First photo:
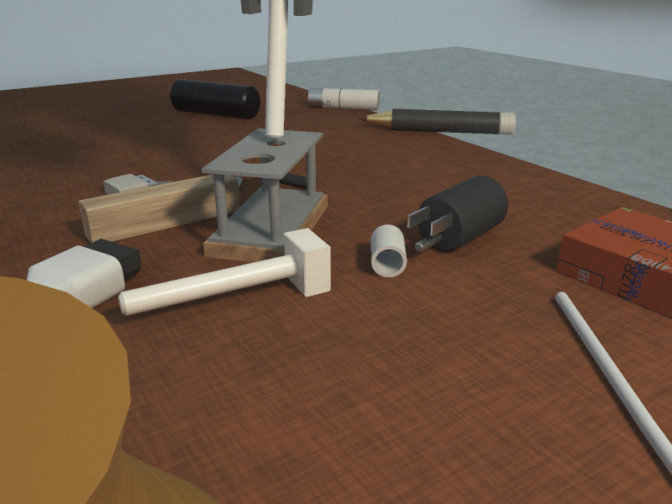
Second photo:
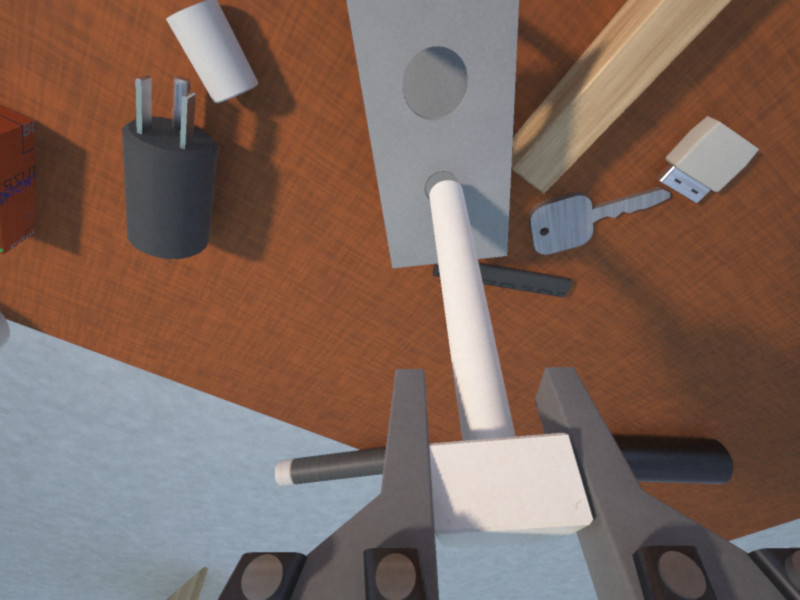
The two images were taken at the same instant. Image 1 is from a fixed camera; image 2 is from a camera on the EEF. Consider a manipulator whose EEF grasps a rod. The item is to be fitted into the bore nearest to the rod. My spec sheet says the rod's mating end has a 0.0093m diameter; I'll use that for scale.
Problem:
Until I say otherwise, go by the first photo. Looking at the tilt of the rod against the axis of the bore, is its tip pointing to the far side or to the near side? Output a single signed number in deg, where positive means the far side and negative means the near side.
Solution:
-14
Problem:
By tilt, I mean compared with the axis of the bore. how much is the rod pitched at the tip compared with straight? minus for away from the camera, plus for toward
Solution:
+14°
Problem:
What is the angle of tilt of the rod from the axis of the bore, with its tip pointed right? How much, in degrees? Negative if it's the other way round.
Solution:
-4
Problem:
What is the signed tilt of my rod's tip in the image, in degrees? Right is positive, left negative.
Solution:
-4°
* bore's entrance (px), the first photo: [276, 143]
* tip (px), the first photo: [274, 137]
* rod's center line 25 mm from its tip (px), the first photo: [275, 86]
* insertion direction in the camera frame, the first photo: [0.00, 0.90, 0.44]
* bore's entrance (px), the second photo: [442, 188]
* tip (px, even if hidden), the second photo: [445, 191]
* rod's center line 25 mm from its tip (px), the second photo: [457, 257]
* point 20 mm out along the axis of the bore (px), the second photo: [449, 222]
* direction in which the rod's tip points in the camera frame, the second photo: [-0.04, -0.80, 0.59]
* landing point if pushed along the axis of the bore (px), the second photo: [444, 187]
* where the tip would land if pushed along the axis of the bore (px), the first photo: [274, 143]
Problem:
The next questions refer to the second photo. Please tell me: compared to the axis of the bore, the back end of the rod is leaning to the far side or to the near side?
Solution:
far side
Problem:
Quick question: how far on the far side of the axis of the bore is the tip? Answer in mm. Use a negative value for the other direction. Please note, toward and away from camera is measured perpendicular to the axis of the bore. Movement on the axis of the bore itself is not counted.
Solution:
-0.2
